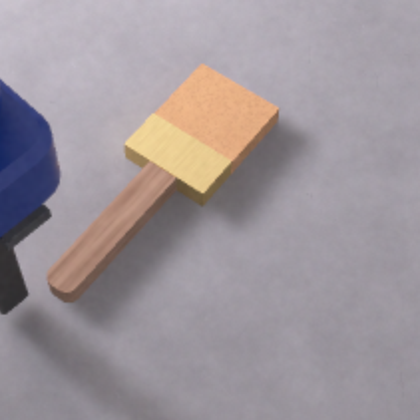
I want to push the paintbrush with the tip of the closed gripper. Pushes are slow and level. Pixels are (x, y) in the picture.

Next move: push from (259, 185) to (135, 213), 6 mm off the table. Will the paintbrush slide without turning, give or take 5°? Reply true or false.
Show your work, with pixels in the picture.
In the picture, it goes mostly left.
The center of mass is at (171, 166).
The push's line passes below the center of mass.
Pushing left, below the center of mass, turns it clockwise.
Answer: false
